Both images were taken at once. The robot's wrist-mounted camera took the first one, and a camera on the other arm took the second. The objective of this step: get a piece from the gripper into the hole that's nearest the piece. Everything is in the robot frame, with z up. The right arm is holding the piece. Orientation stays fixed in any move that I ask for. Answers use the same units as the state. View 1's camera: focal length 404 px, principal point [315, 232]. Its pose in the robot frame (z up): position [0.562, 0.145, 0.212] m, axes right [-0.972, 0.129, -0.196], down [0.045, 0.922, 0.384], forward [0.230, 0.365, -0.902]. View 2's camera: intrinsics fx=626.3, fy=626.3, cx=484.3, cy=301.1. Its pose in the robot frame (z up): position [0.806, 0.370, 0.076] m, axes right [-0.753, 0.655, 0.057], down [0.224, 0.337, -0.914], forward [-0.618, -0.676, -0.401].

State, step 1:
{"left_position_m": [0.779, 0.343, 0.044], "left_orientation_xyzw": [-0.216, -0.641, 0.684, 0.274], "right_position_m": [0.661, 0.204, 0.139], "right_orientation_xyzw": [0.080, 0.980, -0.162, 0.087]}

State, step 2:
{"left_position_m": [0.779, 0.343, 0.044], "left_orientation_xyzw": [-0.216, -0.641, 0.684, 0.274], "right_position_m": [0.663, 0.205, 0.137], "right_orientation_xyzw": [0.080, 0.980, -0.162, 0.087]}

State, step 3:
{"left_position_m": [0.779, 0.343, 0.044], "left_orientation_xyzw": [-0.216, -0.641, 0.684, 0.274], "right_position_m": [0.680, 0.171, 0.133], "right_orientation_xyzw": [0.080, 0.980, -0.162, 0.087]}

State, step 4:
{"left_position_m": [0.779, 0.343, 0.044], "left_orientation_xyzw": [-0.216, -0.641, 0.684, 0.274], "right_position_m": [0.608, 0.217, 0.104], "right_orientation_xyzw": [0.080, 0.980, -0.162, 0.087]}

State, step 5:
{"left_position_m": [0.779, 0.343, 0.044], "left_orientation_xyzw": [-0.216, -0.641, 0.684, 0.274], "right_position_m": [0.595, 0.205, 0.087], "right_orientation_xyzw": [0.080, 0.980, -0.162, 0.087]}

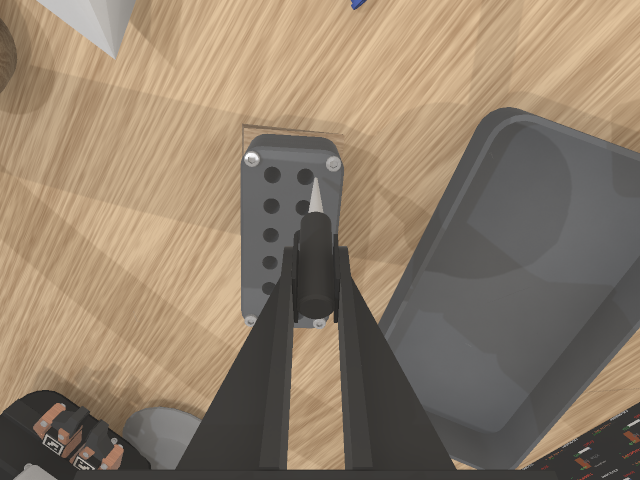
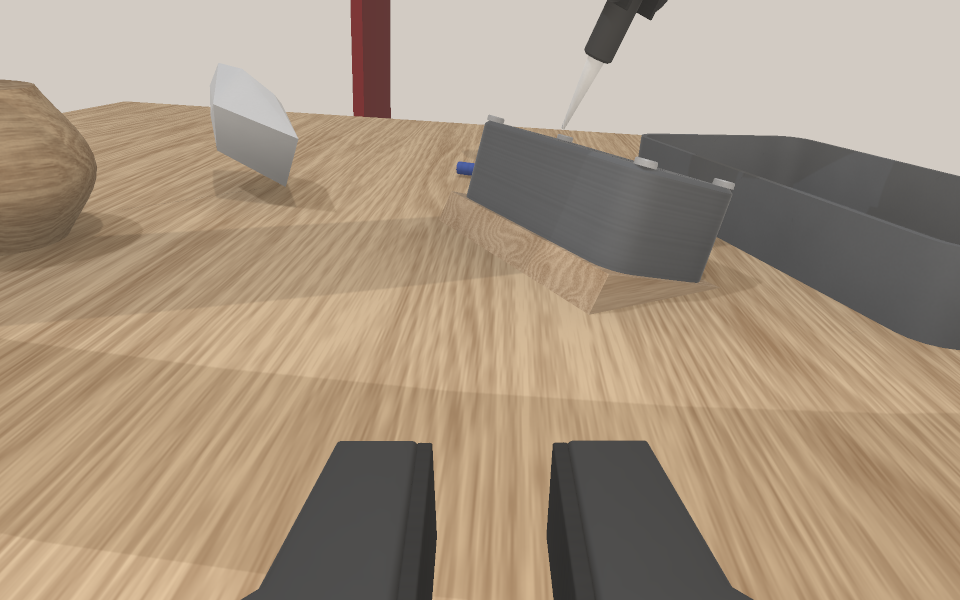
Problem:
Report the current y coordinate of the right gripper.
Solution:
0.205 m
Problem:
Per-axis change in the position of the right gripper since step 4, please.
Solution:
[-0.013, -0.012, -0.017]
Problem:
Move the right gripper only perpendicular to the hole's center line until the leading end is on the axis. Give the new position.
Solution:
[0.600, 0.205, 0.088]
